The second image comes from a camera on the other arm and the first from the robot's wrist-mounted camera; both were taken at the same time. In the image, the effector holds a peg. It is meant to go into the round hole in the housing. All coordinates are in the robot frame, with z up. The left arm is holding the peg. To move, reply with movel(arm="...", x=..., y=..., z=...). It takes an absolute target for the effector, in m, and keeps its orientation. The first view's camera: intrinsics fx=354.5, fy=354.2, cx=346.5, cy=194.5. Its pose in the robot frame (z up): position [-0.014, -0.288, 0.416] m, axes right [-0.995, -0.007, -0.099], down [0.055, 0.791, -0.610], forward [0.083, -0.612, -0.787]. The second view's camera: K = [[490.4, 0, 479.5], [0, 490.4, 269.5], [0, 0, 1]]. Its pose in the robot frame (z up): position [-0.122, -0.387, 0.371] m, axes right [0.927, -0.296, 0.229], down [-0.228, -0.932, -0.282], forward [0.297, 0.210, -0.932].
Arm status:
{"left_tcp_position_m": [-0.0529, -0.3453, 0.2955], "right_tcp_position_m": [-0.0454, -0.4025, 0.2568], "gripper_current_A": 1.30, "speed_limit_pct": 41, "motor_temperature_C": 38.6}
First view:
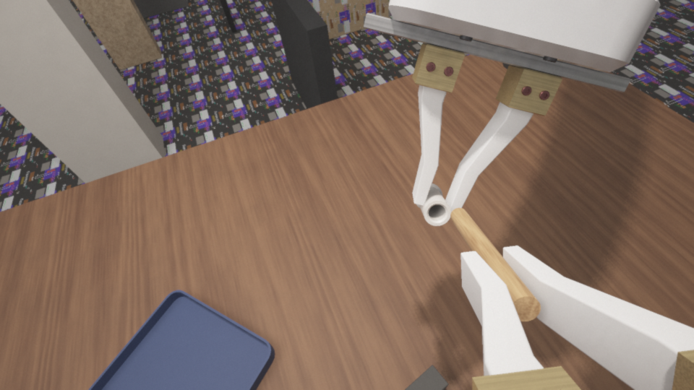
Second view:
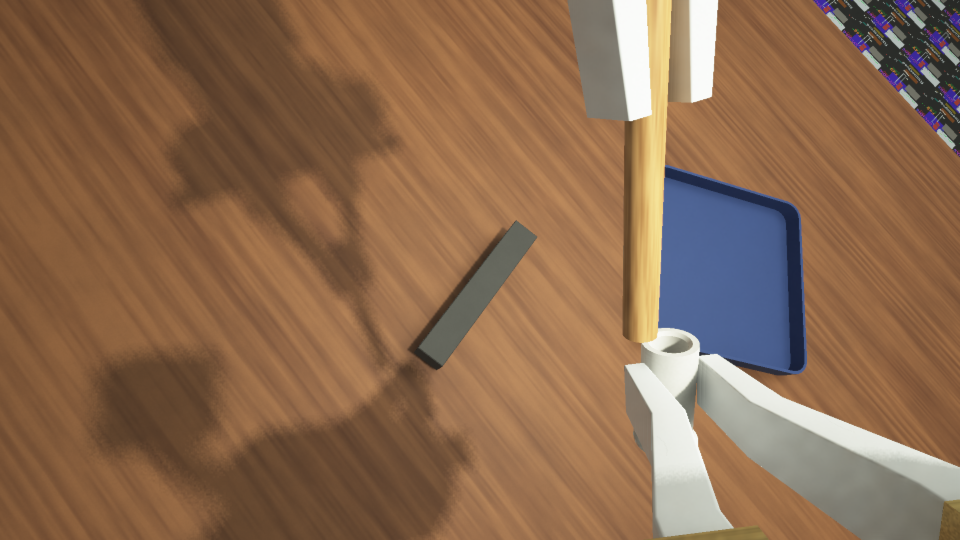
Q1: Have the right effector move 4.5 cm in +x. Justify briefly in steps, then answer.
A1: Now at [-0.0454, -0.4025, 0.2568]
Move by [0.0450, 0.0000, 0.0000]
x: -0.0454 + 0.0450 = -0.0004
y: -0.4025 + 0.0000 = -0.4025
z: 0.2568 + 0.0000 = 0.2568
Answer: movel(arm="right", x=-0.0004, y=-0.4025, z=0.2568)
